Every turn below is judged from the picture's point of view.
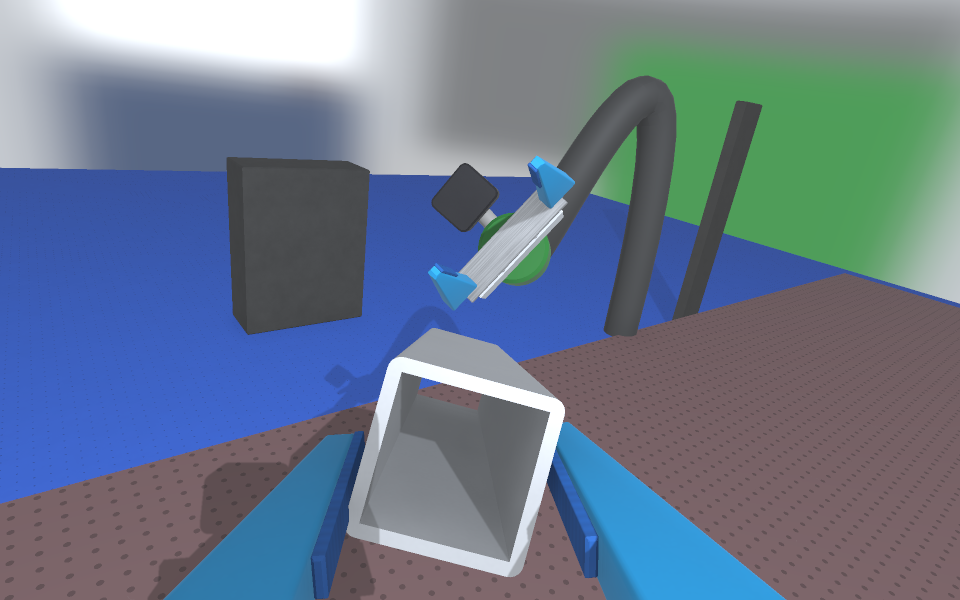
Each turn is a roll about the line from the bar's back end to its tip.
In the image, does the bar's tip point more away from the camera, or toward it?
away
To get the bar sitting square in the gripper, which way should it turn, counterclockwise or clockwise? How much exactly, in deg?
18° counterclockwise
